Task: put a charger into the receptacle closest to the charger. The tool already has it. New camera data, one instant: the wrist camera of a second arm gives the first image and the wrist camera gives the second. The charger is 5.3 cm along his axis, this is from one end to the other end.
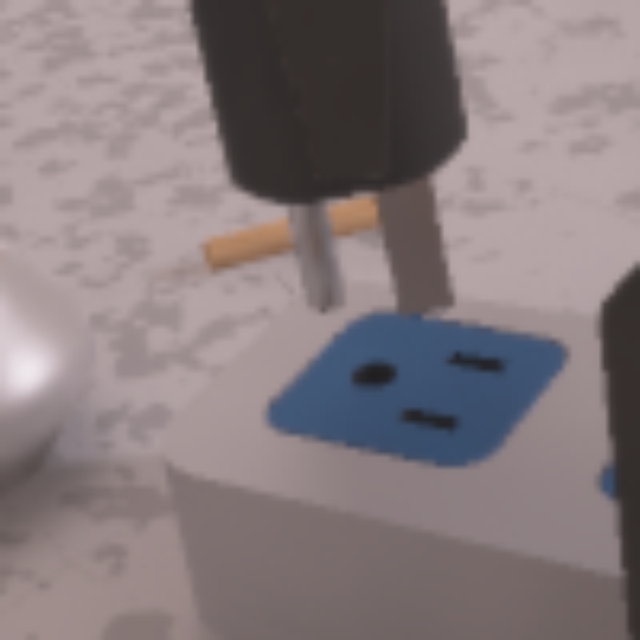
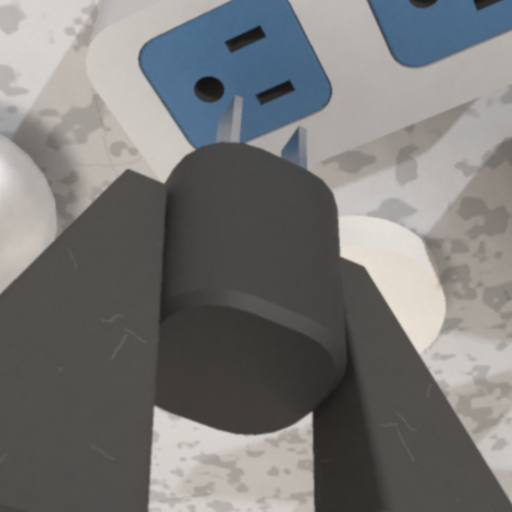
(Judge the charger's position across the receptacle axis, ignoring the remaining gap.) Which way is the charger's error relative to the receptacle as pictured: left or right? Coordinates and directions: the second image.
Right
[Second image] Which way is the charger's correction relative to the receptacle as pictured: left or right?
Left
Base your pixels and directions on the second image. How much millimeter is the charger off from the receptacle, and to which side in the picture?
2 mm to the right
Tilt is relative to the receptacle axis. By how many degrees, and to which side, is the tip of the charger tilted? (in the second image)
3° to the right
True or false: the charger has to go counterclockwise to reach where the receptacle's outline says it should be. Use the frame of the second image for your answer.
False.
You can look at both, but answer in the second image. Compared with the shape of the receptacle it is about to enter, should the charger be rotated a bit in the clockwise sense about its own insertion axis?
Yes
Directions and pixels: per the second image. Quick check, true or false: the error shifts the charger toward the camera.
False
